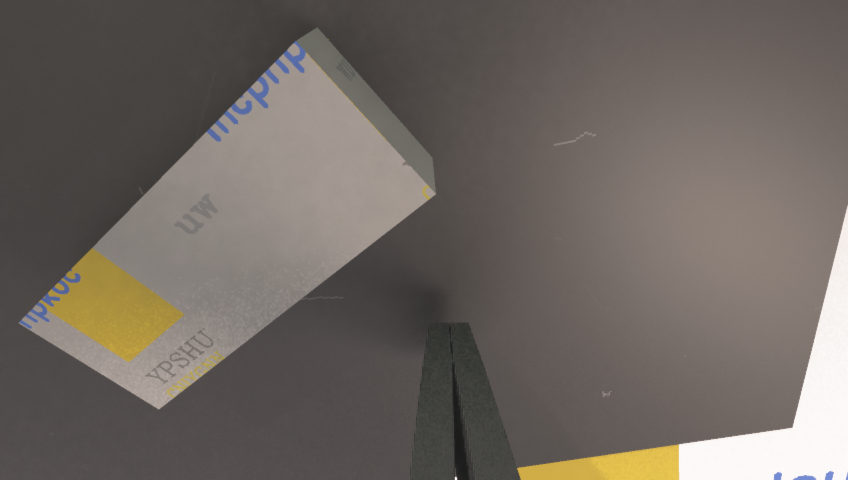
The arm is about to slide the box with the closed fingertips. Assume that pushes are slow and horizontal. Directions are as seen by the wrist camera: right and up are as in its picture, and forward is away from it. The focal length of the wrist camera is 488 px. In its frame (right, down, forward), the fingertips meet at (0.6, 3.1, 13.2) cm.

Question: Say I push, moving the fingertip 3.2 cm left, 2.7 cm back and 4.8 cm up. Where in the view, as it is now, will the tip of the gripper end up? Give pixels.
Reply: (305, 162)

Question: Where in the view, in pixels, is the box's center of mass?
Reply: (229, 238)

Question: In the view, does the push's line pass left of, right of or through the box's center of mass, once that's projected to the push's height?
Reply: Right of it

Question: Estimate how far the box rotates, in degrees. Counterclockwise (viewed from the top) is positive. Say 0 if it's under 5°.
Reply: 31
